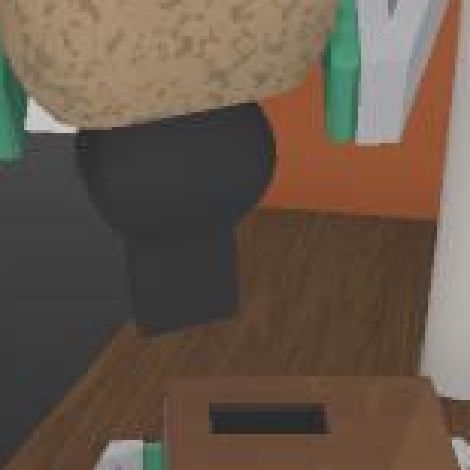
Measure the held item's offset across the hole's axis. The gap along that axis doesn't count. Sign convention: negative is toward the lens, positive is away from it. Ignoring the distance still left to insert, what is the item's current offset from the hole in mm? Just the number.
2.2
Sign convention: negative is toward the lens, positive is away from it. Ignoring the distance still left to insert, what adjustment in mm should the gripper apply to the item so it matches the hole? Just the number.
-2.2
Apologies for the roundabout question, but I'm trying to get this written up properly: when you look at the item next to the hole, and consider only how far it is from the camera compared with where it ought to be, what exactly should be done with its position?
Move it closer to the camera
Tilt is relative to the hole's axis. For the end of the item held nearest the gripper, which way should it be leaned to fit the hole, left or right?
right
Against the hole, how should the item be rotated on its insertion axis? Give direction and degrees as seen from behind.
Clockwise 14°
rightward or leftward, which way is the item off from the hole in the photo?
leftward
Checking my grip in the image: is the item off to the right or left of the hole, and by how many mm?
Left, 7.6 mm
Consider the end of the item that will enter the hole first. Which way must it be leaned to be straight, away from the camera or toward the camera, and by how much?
Away from the camera, 2°
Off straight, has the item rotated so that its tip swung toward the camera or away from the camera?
Toward the camera
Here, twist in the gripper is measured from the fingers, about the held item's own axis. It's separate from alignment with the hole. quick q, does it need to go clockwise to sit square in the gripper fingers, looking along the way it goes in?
yes
